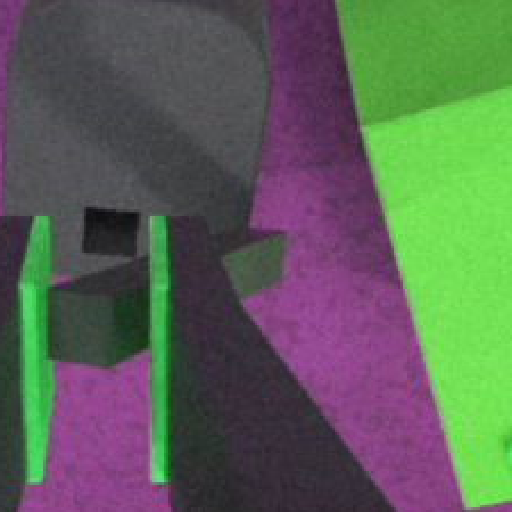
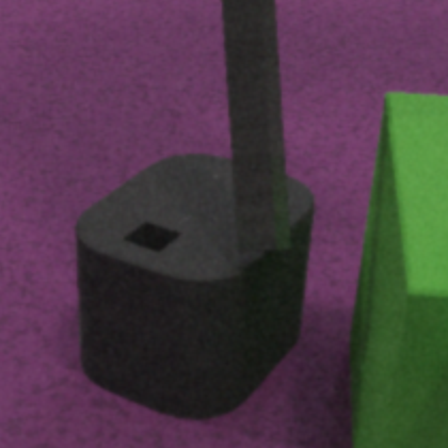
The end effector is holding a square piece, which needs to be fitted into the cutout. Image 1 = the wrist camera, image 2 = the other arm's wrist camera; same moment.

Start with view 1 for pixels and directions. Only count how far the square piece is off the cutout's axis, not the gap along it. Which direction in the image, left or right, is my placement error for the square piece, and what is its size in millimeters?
Right, 23 mm

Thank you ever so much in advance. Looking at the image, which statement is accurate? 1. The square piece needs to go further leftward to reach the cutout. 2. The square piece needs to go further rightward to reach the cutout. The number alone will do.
1

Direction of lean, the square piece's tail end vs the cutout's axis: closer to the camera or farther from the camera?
Closer

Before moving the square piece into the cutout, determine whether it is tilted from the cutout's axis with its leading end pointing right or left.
Right

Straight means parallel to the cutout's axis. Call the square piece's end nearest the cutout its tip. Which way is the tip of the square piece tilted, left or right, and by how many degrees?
Right, 17.6 degrees

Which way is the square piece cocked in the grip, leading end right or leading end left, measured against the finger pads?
Right

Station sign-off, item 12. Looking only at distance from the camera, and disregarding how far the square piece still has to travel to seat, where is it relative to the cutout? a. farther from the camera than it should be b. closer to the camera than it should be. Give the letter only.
a

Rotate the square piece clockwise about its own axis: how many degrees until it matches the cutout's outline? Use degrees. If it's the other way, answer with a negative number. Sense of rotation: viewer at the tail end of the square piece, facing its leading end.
5.6

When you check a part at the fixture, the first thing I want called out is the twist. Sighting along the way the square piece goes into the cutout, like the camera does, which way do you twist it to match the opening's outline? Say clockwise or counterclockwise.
clockwise

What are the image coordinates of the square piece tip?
[261, 252]

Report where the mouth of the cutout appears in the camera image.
[110, 233]

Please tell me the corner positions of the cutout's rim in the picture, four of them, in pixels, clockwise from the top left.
[85, 207], [140, 212], [135, 258], [81, 253]

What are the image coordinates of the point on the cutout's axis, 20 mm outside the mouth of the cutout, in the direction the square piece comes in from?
[103, 310]

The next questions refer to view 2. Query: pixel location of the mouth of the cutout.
[152, 236]

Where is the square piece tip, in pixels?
[264, 250]

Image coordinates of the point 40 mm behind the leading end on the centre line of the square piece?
[250, 22]

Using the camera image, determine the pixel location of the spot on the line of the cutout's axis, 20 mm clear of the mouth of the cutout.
[153, 138]

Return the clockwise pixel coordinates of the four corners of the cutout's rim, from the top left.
[121, 239], [145, 221], [182, 233], [159, 252]

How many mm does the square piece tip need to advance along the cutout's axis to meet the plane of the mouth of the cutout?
4 mm

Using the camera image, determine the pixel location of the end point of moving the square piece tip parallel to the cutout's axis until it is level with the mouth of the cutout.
[263, 268]

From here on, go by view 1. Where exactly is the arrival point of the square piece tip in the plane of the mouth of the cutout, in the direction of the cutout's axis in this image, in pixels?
[260, 239]

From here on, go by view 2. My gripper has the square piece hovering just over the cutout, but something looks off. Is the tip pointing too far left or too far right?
Too far right.

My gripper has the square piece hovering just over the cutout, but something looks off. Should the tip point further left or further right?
Further left.
